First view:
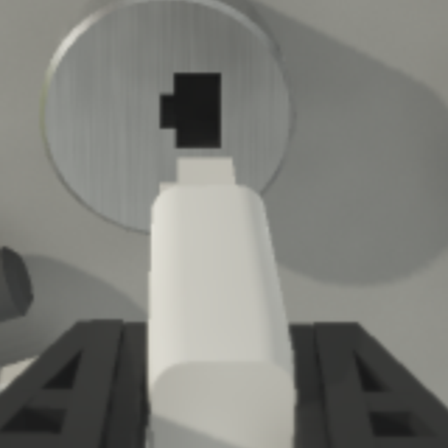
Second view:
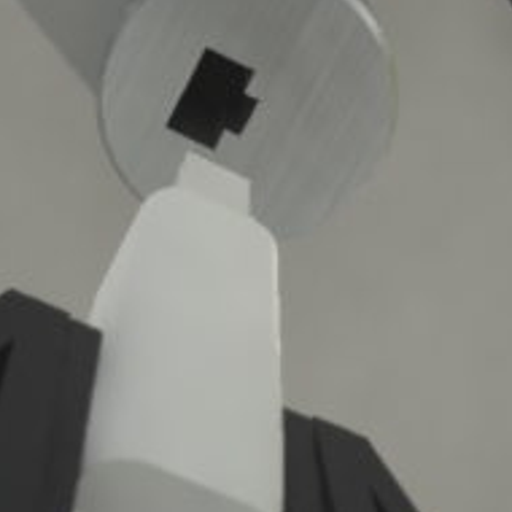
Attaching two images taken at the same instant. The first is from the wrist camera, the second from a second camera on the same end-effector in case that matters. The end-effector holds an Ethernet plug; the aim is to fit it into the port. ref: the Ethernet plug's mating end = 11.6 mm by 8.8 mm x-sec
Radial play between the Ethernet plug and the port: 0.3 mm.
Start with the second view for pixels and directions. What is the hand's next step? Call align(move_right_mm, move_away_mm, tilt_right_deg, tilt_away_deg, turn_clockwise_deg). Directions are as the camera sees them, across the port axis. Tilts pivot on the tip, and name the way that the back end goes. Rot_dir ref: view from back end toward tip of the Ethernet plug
align(0.0, -0.2, 0, 0, 0)
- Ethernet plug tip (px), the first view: [204, 201]
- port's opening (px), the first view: [197, 110]
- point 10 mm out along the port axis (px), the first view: [199, 130]
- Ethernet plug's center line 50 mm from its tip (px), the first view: [220, 407]
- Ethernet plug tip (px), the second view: [193, 214]
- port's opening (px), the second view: [209, 99]
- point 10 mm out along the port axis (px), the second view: [206, 122]
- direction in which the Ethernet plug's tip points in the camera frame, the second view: [-0.01, -0.29, 0.96]
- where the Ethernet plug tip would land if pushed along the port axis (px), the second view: [209, 100]
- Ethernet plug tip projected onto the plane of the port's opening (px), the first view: [197, 109]
